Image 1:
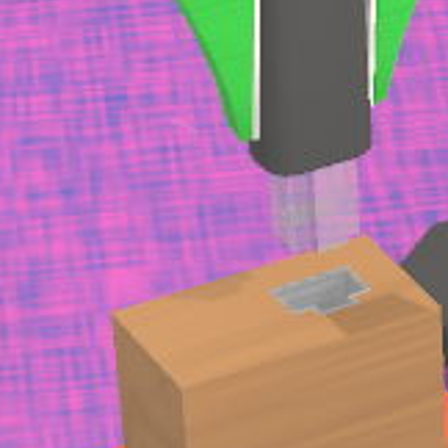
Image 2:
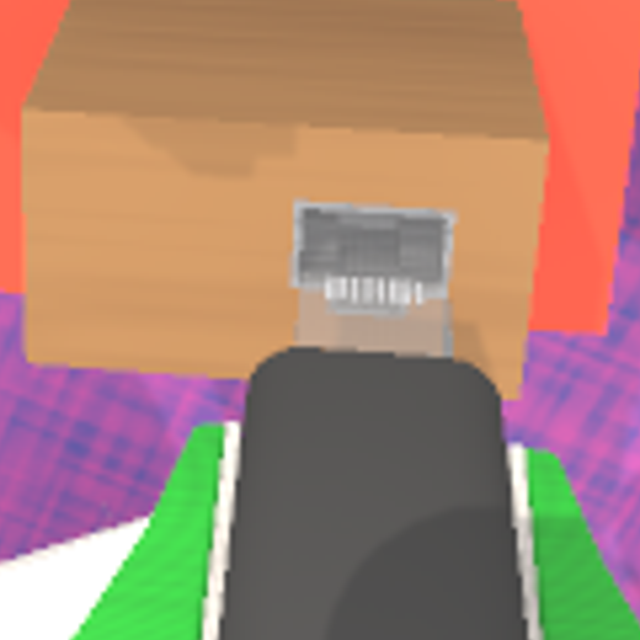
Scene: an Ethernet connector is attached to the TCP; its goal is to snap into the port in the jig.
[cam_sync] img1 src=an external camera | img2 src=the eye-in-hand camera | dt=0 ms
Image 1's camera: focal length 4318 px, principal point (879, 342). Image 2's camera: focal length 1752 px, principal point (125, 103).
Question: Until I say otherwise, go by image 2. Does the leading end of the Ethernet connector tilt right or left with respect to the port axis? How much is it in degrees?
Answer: 0.0°
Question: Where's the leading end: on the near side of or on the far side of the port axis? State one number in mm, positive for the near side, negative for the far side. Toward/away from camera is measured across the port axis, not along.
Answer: 0
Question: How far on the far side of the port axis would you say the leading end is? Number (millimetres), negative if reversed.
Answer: 0
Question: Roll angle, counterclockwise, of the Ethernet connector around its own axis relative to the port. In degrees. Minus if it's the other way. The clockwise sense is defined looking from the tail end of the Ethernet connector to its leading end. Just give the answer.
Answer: 0.0
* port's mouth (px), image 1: (320, 290)
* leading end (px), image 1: (316, 234)
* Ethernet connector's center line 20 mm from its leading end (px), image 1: (309, 122)
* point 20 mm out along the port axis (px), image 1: (312, 180)
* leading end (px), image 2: (371, 312)
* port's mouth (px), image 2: (371, 249)
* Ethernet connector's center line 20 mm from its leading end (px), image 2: (371, 457)
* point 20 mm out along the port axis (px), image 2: (371, 376)
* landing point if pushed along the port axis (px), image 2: (371, 250)
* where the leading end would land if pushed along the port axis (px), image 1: (320, 290)
